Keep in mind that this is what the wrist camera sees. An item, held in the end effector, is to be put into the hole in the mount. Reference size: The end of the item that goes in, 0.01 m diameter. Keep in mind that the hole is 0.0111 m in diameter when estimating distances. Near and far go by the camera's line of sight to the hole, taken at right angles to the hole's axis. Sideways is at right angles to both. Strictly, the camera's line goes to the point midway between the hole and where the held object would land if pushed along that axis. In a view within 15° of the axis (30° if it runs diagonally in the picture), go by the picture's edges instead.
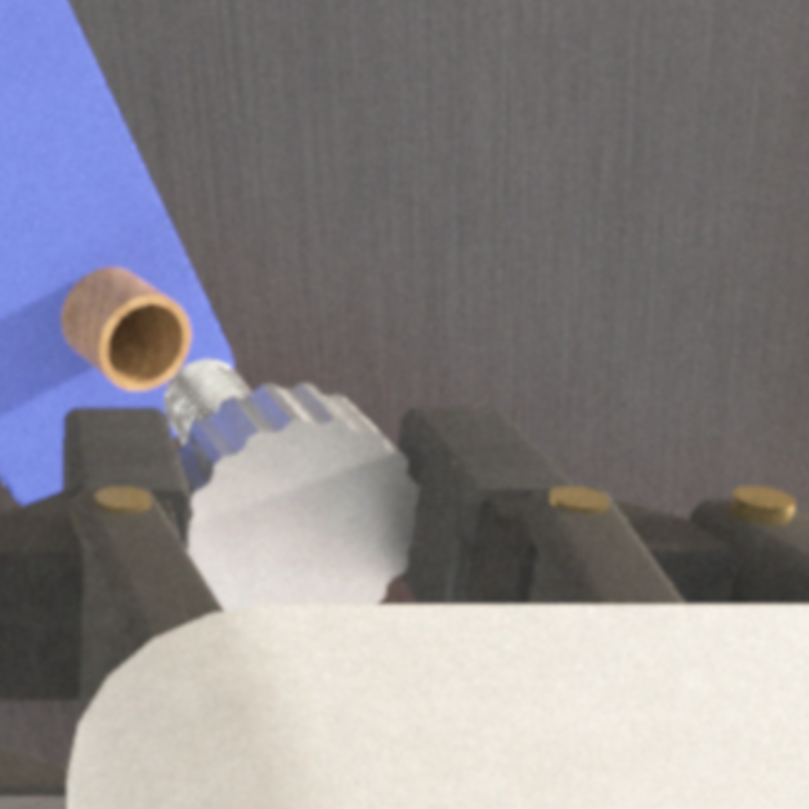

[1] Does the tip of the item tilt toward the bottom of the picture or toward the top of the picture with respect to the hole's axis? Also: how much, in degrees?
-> Up, 7 deg

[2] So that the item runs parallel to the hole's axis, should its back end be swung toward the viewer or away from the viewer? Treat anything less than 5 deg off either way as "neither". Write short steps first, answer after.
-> Tip at (201, 396)
30 mm back along its center line: (278, 501)
If it were straight, that would be at (337, 500)
The difference has a component of 40.2 px toward the viewer
At about 7.46 px/mm, that's 40.2 / 7.46 = 5.4 mm
Its back end leans asin(5.4 / 30) = 10° that way, so its tip points away from the viewer
Answer: Away

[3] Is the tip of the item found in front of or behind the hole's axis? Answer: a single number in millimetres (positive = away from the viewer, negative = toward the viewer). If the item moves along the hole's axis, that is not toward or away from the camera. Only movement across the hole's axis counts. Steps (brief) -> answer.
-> Tip at (201, 396), hole at (145, 343)
Gap along the axis ≈ 20.1 mm
Pushed straight in, it lands at (131, 343)
Its miss has a component of 11.5 px toward the viewer
Scale that way ≈ 6.34 px/mm
Offset = 11.5 / 6.34 = 1.8 mm
Answer: -1.8
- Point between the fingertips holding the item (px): (277, 483)
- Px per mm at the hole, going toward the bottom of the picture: 7.6
